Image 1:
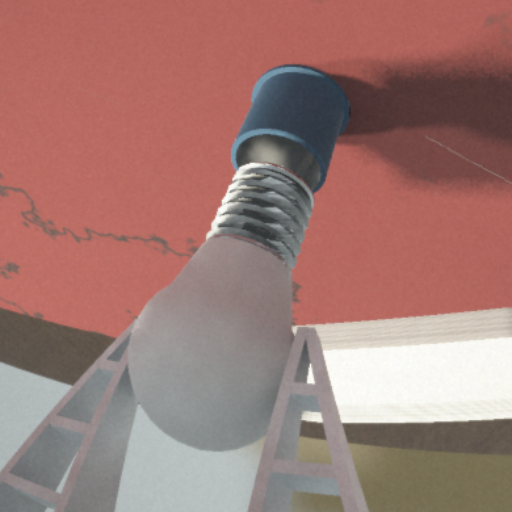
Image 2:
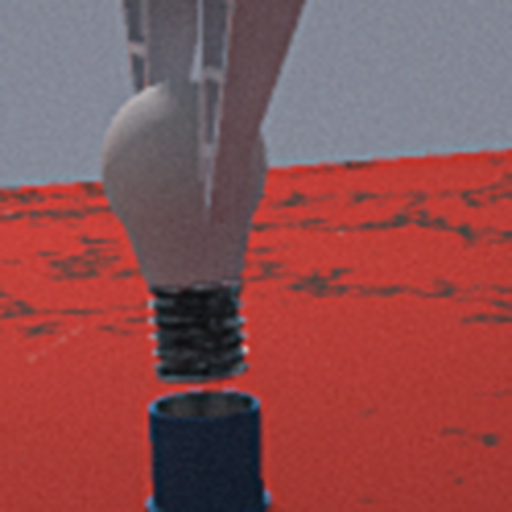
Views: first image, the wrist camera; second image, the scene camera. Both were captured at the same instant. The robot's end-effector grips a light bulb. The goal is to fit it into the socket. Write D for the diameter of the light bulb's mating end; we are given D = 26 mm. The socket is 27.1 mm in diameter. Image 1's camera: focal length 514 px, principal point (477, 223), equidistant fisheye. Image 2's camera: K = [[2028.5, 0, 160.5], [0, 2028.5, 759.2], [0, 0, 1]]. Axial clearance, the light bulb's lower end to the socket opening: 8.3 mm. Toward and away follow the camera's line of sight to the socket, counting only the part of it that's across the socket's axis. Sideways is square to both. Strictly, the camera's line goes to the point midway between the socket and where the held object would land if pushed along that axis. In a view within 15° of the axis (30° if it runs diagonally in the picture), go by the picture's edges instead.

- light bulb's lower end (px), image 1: (274, 189)
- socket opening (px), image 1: (277, 167)
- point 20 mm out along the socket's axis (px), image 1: (259, 219)
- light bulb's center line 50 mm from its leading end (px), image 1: (218, 349)
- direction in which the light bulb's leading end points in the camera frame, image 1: [0.09, -0.81, 0.59]
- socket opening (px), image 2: (204, 404)
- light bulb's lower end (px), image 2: (202, 375)
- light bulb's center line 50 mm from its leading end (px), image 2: (185, 182)
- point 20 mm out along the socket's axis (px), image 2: (201, 330)
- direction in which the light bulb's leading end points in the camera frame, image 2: [0.09, 0.93, 0.36]
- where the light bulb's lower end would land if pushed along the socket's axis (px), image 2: (203, 405)
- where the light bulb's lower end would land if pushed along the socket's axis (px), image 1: (282, 168)

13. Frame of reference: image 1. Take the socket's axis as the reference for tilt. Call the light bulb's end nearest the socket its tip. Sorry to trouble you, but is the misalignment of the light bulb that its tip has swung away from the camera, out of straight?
No

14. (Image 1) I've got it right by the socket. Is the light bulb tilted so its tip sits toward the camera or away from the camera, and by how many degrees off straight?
Tip toward the camera, 3.2°

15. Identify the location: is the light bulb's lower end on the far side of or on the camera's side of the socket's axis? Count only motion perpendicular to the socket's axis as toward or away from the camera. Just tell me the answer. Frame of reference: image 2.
camera's side

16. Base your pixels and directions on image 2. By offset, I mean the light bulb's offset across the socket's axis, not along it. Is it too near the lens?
Yes
